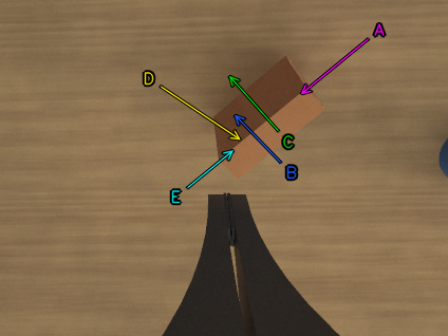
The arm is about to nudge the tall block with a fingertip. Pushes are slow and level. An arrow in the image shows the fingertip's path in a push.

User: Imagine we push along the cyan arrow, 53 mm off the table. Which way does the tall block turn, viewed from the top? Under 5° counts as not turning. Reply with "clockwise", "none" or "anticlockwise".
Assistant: none
